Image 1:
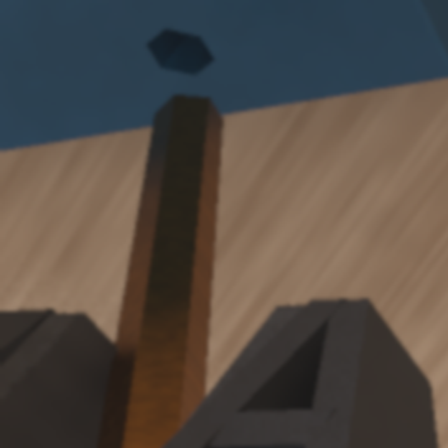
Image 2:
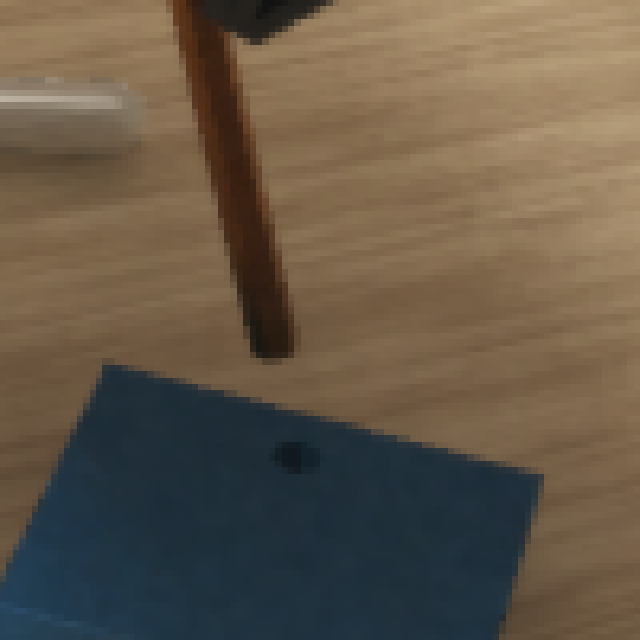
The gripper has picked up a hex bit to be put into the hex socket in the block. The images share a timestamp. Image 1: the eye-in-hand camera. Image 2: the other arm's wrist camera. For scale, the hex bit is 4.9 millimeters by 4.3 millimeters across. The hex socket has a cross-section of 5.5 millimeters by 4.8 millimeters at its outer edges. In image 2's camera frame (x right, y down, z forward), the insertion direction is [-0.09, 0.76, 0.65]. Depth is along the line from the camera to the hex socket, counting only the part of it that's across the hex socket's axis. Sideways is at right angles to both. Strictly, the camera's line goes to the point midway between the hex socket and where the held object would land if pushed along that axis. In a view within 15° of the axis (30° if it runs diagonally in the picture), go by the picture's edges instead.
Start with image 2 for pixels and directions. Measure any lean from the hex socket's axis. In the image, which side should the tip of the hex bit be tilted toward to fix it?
Left
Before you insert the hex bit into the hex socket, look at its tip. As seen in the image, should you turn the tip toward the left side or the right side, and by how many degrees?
The left side, 19 degrees
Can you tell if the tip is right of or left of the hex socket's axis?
left
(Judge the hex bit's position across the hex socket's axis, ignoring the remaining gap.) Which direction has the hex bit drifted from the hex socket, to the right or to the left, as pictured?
It has drifted to the left.
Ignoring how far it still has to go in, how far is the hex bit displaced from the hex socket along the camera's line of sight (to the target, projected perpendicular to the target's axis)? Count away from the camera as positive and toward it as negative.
+1.4 mm
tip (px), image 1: (189, 115)
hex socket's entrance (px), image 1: (180, 52)
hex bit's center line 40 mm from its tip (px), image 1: (162, 344)
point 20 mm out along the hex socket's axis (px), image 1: (89, 170)
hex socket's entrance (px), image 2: (297, 456)
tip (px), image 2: (276, 350)
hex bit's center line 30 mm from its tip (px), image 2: (217, 92)
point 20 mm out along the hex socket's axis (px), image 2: (329, 294)
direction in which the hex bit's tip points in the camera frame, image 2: [0.25, 0.75, 0.61]
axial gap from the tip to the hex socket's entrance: 11.3 mm
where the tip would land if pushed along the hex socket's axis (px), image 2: (258, 440)
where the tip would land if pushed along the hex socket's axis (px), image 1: (233, 53)
